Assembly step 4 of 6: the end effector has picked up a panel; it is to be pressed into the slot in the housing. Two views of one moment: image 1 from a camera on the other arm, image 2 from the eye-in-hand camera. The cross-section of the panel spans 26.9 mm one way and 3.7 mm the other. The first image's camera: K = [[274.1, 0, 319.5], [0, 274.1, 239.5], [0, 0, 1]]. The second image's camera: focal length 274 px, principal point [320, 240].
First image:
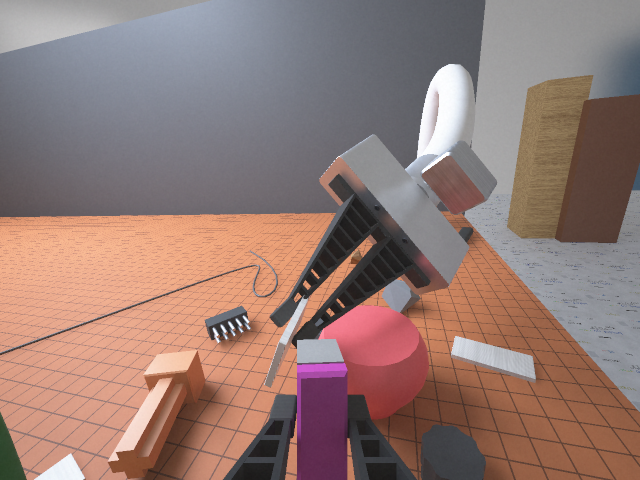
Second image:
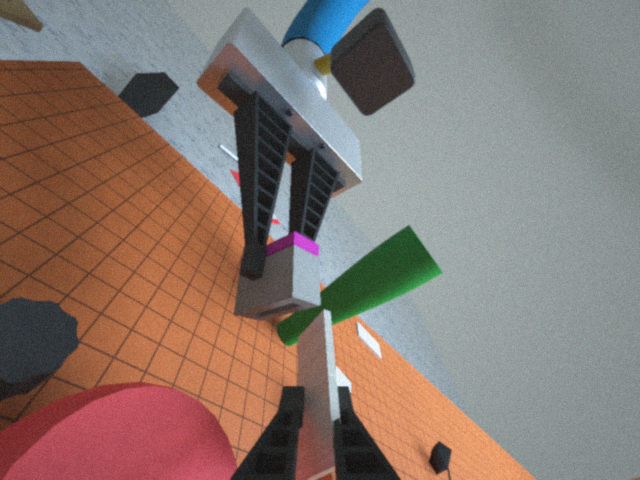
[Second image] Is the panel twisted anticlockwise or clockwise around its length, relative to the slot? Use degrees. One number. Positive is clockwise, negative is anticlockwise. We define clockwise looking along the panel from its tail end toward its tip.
-19
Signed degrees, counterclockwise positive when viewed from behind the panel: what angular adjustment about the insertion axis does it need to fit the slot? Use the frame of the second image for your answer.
-19
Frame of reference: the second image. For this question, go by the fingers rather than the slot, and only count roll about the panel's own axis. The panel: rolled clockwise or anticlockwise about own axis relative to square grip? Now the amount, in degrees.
29° clockwise
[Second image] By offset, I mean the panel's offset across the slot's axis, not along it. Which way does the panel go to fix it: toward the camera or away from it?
Toward the camera, 9 mm.
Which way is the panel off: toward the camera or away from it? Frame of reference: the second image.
Away from the camera, 9 mm.
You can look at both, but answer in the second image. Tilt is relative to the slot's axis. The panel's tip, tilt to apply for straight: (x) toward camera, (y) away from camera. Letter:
x
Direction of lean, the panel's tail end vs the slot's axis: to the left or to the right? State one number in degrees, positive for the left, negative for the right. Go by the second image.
0
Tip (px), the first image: [274, 365]
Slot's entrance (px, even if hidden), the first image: [316, 383]
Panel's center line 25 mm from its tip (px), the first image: [289, 335]
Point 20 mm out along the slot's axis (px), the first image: [313, 363]
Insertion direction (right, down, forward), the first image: [0.08, 0.00, -1.00]
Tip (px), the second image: [313, 324]
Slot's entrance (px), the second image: [275, 310]
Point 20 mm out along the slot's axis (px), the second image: [272, 356]
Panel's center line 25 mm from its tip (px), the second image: [314, 375]
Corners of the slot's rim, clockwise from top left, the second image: [251, 315], [292, 302], [301, 305], [260, 317]
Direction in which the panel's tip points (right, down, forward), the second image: [-0.05, -0.63, 0.77]
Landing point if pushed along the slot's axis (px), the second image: [313, 315]
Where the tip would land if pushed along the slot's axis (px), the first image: [273, 370]
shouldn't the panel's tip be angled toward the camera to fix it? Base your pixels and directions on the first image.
yes
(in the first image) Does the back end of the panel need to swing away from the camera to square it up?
Yes
